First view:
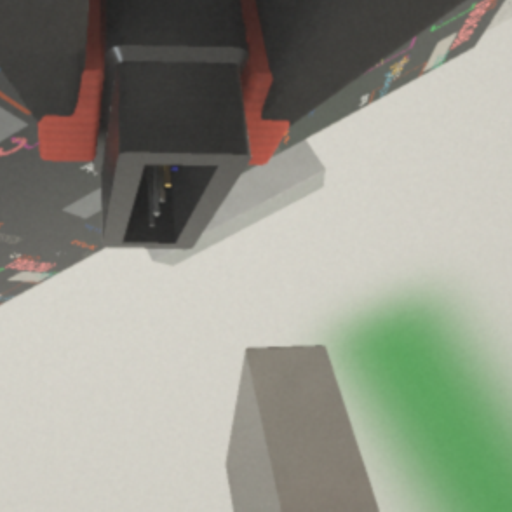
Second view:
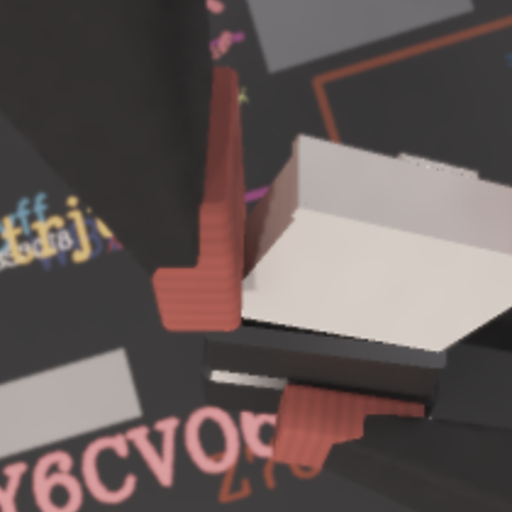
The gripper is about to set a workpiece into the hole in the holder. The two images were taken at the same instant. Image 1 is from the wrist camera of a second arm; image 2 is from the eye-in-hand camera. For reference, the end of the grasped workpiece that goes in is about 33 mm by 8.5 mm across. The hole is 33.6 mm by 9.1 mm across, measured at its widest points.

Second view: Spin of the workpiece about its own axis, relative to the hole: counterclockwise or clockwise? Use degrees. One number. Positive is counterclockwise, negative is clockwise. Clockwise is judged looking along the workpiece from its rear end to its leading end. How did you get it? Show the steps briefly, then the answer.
Across its leading end, its midline runs from [217, 283] to [435, 324]
Matched to the hole, that would run from [218, 272] to [436, 336]
So it's rolled about 6° counterclockwise
Final answer: 6
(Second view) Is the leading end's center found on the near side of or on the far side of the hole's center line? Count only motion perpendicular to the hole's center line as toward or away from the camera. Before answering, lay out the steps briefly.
The second view: leading end at [331, 305], hole at [328, 311]
The first view: leading end at [267, 411], hole at [162, 210]
Let g be the gap along the axis, d the offset away from the second view's camera, and s the offset to the right in the second view
s ≈ 0.3 mm
In the second view it looks 1.0 mm out along the axis: 0.45 g + 0.89 d = 1.0
In the first view it looks 25.1 mm out along the axis: 0.95 g - 0.07 d - 0.32 s = 25.1
Solving: g = 25.6 mm, d = -11.8 mm
Final answer: near side
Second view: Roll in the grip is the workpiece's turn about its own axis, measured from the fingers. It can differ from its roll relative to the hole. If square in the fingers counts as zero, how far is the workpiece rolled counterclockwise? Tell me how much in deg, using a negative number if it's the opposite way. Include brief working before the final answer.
Across its leading end, its midline runs from [217, 283] to [435, 324]
Square in the fingers, that would run from [217, 285] to [435, 323]
So it's rolled about 1° clockwise
Final answer: -1
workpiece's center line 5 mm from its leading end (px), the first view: [277, 454]
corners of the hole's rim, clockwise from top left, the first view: [144, 164], [218, 165], [175, 243], [122, 242]
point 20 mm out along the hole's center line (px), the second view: [338, 253]
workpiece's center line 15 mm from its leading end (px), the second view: [382, 259]
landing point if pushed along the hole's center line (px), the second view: [318, 375]
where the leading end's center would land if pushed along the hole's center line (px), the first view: [242, 213]
